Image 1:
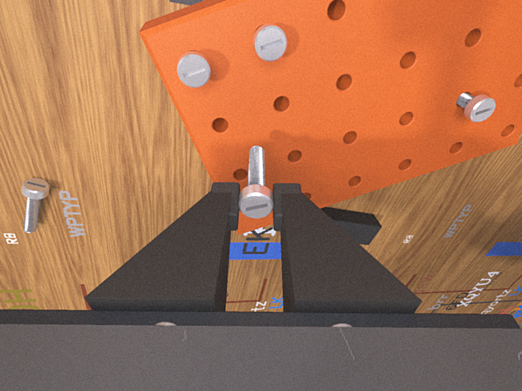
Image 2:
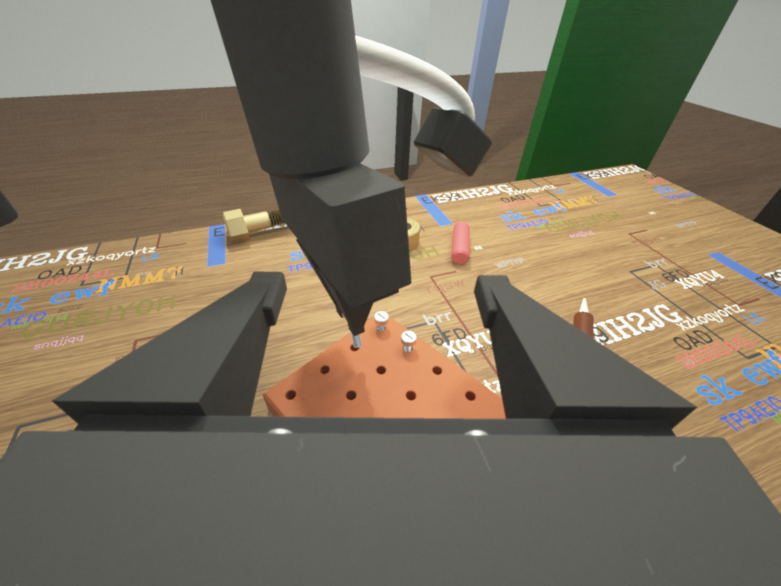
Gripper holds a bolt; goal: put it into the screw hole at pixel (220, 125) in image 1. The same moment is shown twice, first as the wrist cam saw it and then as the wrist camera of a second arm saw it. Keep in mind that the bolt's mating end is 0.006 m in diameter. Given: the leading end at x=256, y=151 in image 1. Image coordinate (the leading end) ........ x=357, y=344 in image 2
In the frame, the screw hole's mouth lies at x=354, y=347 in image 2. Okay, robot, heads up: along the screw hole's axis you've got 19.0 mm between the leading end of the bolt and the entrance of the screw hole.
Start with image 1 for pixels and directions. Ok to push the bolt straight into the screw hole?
No. Tilt the bolt's rear end 10° to the right, pivoting on its leading end. Move the bolt 12.5 mm to the left and 5.2 mm toward the viewer. Then push it straight in.
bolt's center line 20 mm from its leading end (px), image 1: x=256, y=182
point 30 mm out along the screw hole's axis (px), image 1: x=225, y=162
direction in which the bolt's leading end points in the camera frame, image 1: [0.00, -0.66, 0.75]
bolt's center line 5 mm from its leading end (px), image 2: x=356, y=339
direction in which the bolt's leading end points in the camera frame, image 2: [0.10, 0.82, 0.57]
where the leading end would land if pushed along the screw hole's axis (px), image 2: x=358, y=361
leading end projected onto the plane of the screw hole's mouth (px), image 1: x=250, y=130
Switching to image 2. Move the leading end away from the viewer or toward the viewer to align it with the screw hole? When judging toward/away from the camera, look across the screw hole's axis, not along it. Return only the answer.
away
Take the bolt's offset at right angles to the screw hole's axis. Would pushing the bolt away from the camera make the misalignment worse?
No
